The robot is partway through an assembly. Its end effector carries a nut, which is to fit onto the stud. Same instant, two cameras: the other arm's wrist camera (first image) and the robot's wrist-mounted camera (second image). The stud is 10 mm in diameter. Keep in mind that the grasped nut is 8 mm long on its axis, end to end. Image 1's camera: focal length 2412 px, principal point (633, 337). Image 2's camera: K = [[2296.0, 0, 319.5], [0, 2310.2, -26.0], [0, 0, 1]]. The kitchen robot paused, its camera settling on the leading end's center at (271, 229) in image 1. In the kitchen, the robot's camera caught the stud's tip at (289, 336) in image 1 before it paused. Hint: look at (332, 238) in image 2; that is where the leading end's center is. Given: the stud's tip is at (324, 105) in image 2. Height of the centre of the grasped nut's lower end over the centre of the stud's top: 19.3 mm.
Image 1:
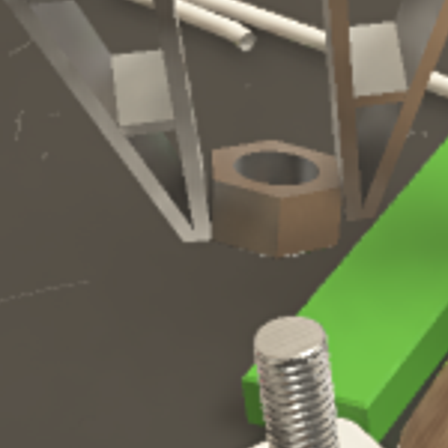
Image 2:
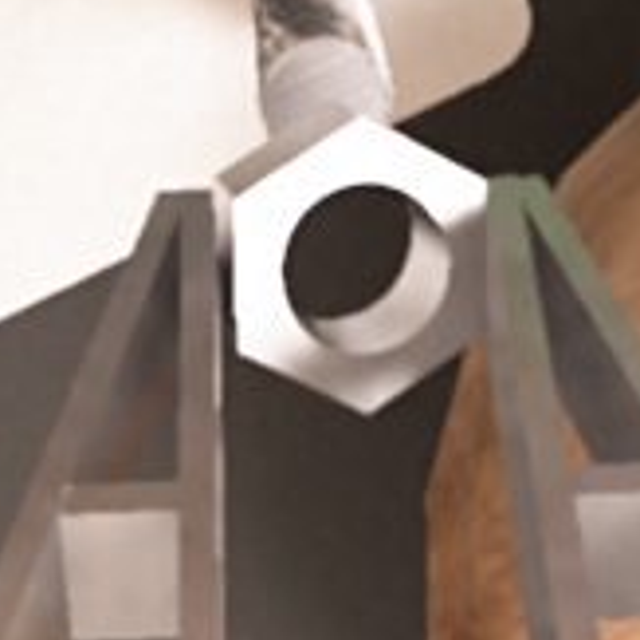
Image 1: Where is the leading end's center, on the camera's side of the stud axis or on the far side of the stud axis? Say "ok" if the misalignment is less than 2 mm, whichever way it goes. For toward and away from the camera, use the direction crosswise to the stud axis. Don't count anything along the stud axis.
camera's side
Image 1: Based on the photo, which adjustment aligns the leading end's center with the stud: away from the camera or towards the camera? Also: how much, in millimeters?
away, 3.0 mm
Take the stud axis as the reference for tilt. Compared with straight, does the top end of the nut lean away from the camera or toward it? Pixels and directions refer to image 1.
away
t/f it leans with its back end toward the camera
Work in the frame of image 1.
false
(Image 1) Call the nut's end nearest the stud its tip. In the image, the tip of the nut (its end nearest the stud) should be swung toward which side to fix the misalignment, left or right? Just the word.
right
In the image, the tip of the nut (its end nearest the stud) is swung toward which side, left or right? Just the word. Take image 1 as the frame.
left
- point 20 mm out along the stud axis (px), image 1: (272, 211)
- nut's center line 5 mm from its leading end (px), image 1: (274, 193)
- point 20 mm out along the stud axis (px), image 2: (338, 197)
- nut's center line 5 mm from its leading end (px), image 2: (351, 254)
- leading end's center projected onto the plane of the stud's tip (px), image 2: (320, 144)
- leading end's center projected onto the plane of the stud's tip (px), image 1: (288, 349)
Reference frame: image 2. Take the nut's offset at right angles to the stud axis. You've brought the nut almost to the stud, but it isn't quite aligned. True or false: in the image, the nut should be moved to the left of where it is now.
False
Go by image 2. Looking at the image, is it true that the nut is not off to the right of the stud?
Yes
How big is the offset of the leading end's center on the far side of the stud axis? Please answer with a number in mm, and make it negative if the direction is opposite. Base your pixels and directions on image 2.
3.0
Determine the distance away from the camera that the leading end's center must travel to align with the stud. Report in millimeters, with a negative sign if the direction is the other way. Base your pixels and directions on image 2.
-3.0
